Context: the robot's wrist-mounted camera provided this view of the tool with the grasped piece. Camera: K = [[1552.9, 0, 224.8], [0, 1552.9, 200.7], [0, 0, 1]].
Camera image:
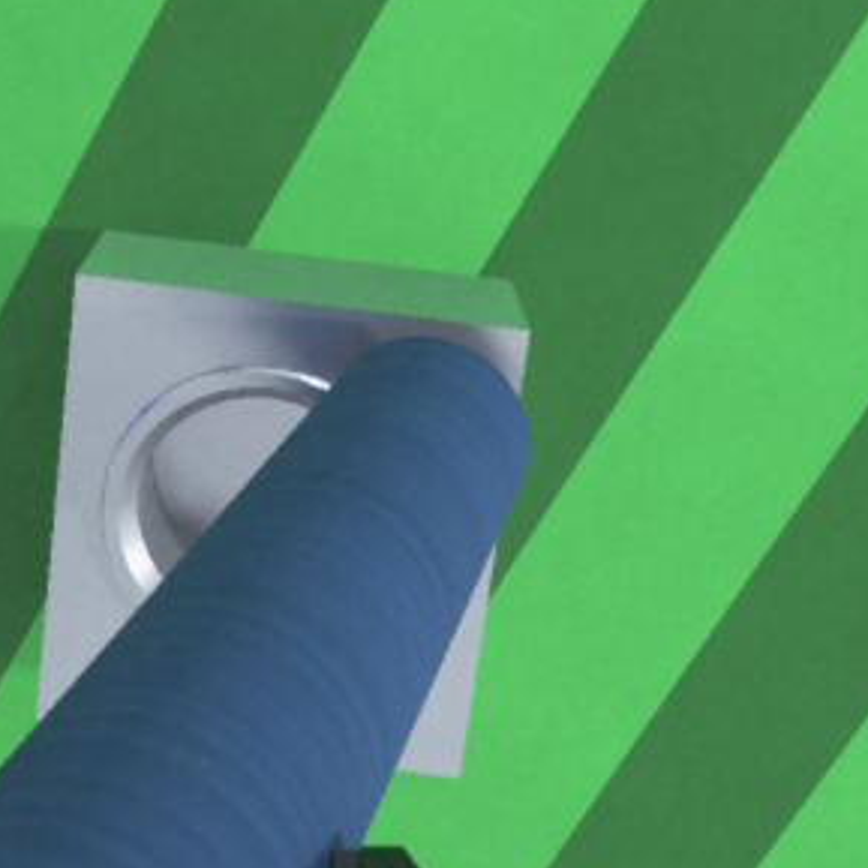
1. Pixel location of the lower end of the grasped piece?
(426,435)
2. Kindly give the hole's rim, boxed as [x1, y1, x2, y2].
[135, 403, 380, 633]
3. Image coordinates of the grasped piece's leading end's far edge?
(424,530)
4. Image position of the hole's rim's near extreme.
(257,403)
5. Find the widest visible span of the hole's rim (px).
246
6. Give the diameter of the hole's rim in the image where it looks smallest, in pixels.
227
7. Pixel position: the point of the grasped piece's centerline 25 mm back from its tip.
(369,525)
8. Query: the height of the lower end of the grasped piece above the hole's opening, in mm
3
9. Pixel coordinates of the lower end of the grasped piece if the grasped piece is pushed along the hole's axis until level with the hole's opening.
(425,424)
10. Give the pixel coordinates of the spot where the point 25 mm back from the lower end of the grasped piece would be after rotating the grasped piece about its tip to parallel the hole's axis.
(439,528)
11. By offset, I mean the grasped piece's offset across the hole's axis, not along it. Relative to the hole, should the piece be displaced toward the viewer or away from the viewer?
Away from the viewer
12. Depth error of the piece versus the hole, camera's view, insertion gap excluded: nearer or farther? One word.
nearer
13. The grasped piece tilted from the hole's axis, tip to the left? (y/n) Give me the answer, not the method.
No
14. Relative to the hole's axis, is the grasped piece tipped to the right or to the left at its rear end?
Left
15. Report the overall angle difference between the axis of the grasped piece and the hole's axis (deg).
15.7
